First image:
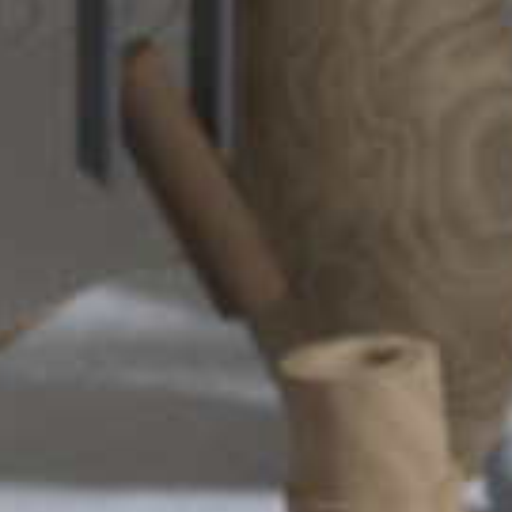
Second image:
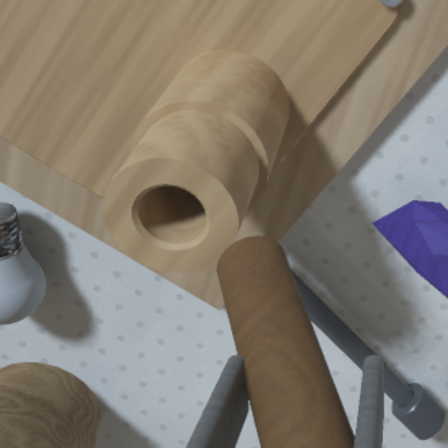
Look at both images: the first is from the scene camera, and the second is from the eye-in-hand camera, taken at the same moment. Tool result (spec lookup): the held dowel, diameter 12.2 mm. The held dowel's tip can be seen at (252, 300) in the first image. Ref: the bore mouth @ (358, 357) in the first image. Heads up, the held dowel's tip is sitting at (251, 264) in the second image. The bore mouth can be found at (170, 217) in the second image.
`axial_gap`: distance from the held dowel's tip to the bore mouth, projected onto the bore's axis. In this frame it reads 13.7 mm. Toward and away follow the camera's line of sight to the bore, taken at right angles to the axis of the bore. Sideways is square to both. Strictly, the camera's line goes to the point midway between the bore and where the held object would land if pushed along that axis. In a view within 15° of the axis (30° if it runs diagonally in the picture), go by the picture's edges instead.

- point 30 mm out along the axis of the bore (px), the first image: (338, 179)
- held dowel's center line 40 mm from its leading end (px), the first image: (135, 89)
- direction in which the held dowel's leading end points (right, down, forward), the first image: [0.42, 0.78, 0.46]
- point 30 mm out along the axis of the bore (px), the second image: (115, 322)
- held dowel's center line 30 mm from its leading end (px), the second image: (292, 392)
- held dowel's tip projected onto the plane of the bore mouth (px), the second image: (265, 221)
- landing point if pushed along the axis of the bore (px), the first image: (262, 381)
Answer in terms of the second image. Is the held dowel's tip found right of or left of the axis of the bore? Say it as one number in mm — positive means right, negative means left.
16.8
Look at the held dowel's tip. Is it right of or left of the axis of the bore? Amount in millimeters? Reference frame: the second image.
right, 16.8 mm
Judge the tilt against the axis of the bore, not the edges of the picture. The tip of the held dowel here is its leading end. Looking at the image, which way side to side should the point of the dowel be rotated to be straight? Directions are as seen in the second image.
Right
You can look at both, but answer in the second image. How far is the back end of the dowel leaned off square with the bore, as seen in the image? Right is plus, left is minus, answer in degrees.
21.4°
